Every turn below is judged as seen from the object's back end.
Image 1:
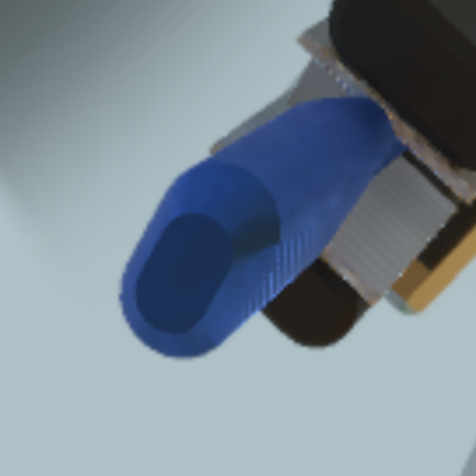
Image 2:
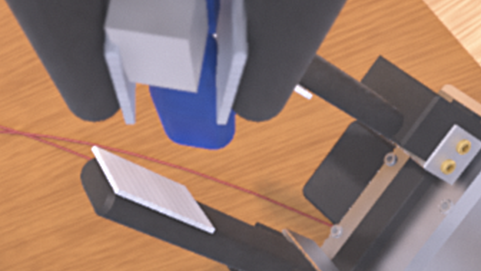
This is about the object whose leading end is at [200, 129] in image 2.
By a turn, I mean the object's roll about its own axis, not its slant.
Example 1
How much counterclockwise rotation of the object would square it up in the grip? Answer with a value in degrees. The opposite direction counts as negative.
10.4
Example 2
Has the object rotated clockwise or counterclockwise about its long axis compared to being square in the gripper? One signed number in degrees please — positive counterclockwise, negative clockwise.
-10.4
